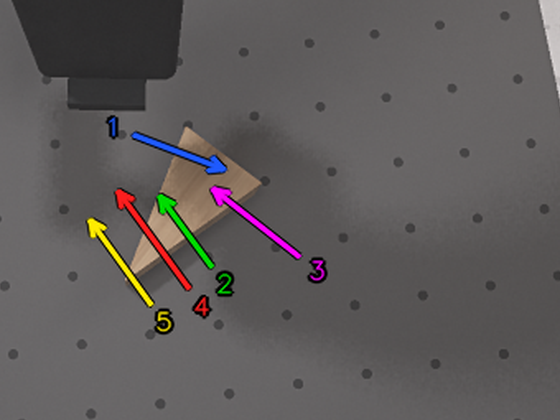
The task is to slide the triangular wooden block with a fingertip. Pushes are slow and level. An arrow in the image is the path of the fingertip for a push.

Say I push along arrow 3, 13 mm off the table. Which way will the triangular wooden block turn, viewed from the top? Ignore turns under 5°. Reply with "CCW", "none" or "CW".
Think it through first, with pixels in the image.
The push goes from (298, 255) to (213, 189).
In the image, it goes mostly left.
The center of mass is at (189, 201).
The push's line passes above the center of mass.
Pushing left, above the center of mass, turns it counterclockwise.
Answer: CCW
